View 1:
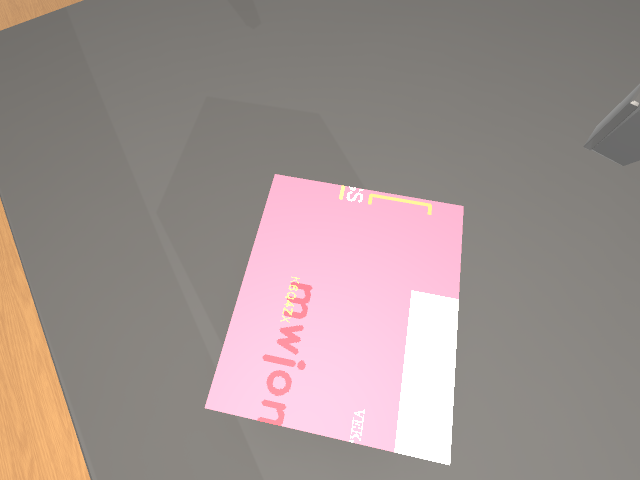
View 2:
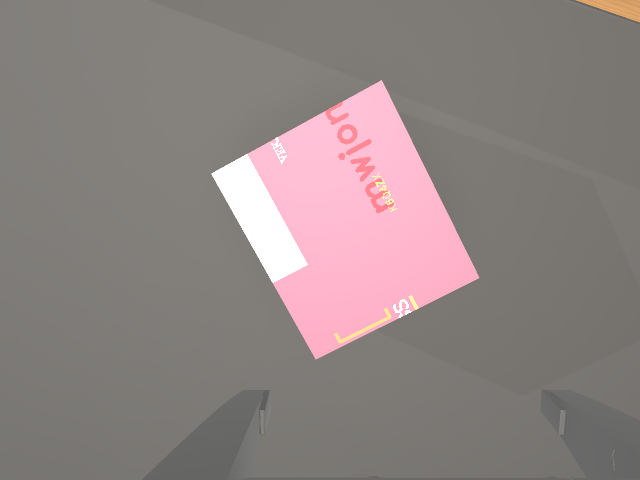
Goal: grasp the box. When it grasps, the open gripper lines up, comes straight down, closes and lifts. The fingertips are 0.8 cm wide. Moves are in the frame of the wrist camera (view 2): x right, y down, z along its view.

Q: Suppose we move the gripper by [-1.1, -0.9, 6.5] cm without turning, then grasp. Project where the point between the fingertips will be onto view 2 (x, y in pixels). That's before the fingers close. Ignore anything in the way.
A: [357, 336]

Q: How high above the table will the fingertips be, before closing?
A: 9.6 cm

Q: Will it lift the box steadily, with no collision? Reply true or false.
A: false

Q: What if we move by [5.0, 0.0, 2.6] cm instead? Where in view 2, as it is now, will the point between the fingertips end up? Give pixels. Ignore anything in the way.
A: [522, 379]

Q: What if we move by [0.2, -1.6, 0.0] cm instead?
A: [411, 353]

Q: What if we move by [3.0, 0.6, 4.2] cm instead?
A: [460, 382]

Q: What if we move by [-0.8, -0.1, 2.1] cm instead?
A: [374, 380]
